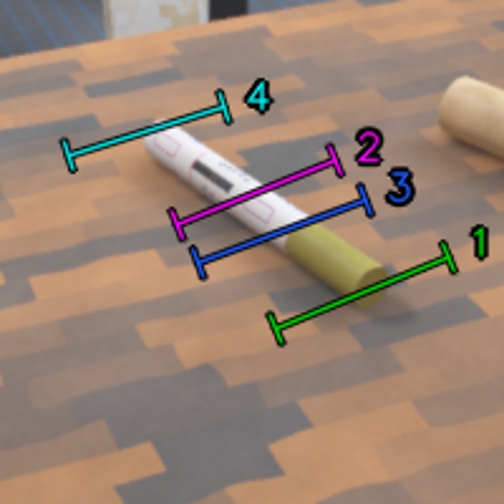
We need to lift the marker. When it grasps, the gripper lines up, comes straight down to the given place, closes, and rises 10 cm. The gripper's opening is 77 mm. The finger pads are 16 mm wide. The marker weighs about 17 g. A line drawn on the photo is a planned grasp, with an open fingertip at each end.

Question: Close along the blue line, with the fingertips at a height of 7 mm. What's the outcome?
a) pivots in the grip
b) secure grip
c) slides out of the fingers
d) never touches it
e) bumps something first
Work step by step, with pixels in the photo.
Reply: Open fingertips: [198, 262] and [365, 200]
Way in: clear.
The fingers overlap it by 9 mm from their tips.
Width at the pads: 15 mm
Once gripped, the pads press on it head-on.
Weight: about 17 g
Center of mass: [256, 206], 19 mm horizontally from the middle of where it's gripped
The pads can hold that.
Answer: b
